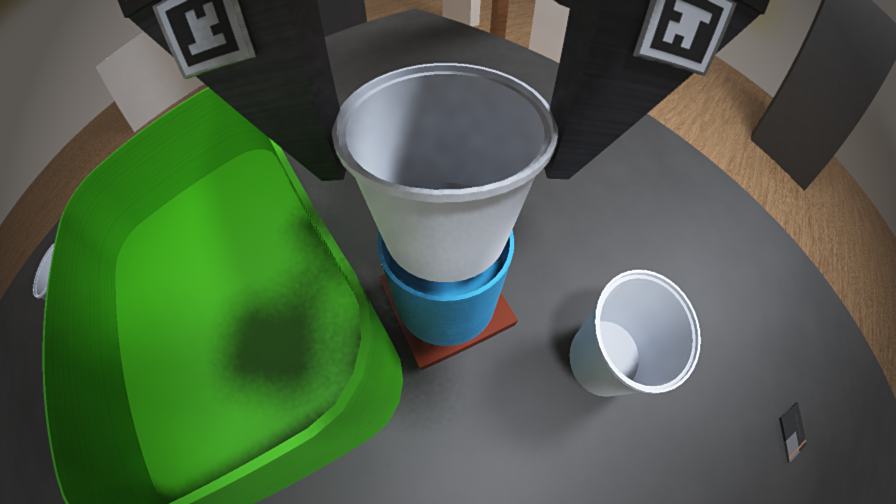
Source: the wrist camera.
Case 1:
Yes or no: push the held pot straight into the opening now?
Yes. It's lined up and straight, so guide it straight in.
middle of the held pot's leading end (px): (445, 226)
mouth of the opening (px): (445, 237)
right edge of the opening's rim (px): (509, 236)
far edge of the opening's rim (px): (445, 189)
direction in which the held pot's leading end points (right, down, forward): [0.00, 0.53, 0.85]
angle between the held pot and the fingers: 0.0°
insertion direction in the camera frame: [0.00, 0.53, 0.85]

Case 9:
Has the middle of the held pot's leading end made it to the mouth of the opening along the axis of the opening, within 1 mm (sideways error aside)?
no
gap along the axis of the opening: 5.6 mm
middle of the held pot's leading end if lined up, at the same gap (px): (445, 226)
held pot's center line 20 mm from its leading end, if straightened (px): (445, 181)
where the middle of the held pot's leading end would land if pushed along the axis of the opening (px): (445, 237)
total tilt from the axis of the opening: 0.0°
